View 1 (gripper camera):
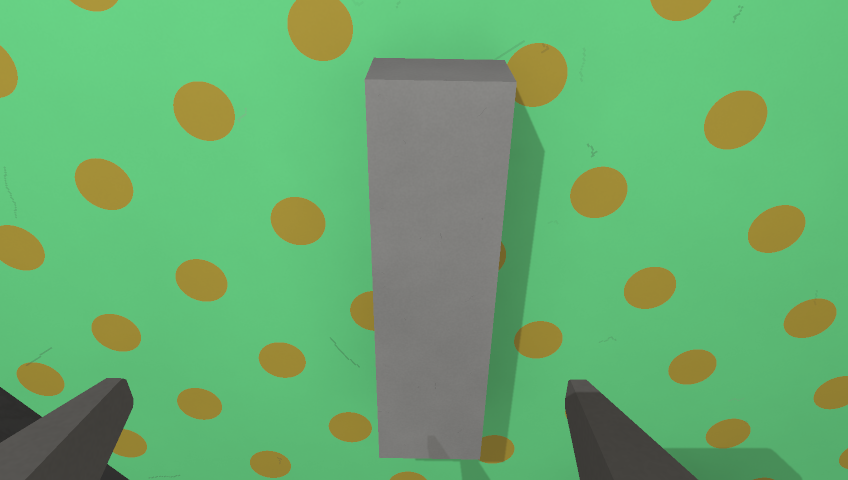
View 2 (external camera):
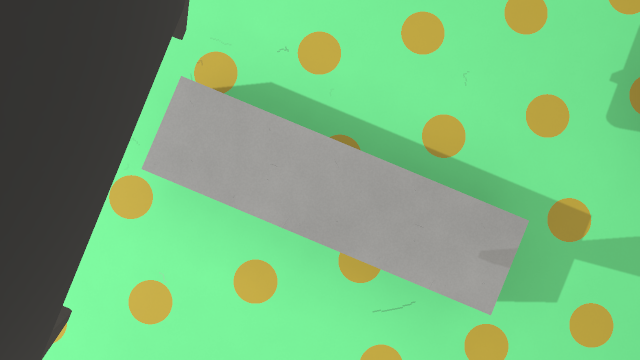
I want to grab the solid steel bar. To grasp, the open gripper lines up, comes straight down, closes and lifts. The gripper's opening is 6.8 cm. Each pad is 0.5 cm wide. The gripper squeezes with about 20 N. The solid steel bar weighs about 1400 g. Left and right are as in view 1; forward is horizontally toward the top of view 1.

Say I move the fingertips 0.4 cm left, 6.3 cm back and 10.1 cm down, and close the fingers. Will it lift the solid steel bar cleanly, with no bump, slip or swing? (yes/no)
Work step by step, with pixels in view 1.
Open fingertips: [291, 313] and [474, 313]
Their height above the table: 1.8 cm
Way in: a finger hits the solid steel bar at [477, 326].
Answer: no
